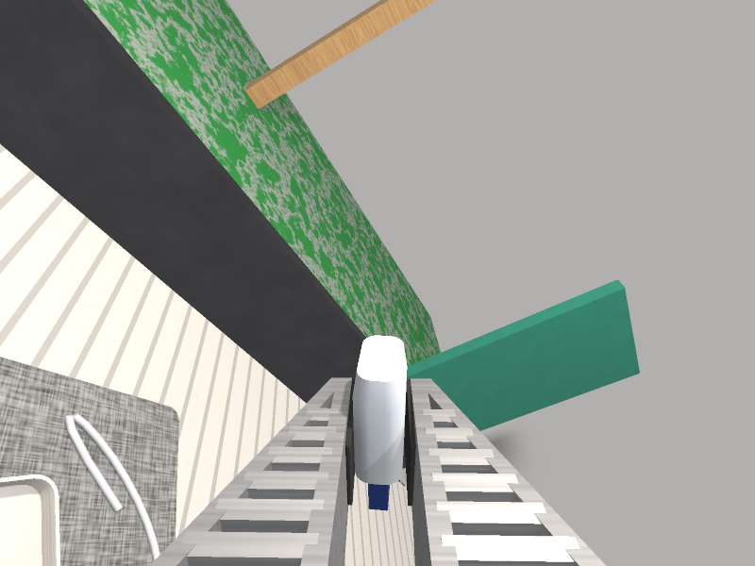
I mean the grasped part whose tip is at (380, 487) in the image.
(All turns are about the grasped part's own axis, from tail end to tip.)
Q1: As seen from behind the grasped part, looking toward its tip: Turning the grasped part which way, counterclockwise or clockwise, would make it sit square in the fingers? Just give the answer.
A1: Counterclockwise
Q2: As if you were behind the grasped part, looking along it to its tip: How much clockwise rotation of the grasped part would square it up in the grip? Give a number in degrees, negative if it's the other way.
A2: -5
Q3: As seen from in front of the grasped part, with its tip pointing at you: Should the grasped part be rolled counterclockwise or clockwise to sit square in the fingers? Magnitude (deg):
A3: Clockwise, 5°
